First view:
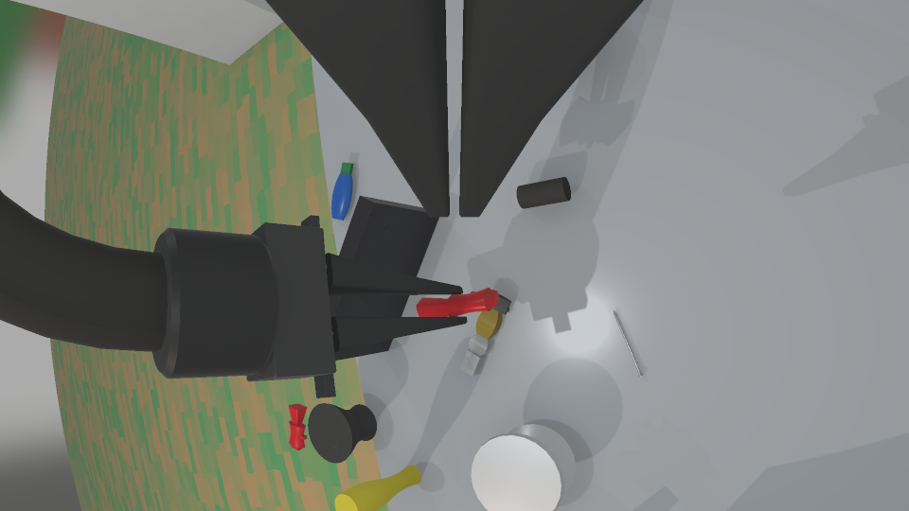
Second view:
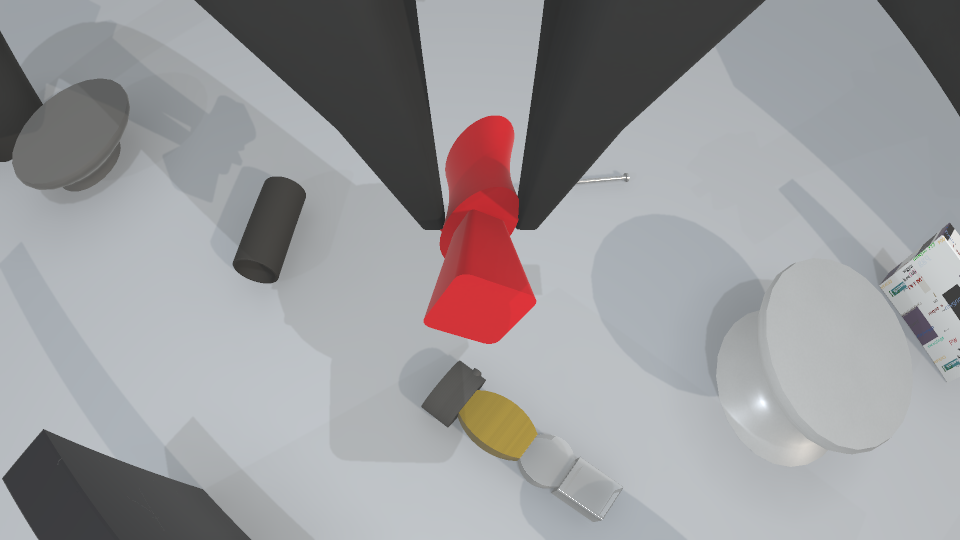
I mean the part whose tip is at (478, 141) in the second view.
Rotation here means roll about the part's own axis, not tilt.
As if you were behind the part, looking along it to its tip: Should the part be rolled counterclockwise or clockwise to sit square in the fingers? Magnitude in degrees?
Counterclockwise, 28 degrees
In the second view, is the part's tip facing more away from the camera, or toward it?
Away
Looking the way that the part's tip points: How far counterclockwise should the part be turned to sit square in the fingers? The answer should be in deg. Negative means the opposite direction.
+28
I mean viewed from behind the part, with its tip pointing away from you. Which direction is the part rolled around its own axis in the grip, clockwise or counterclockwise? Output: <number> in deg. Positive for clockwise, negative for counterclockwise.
+28
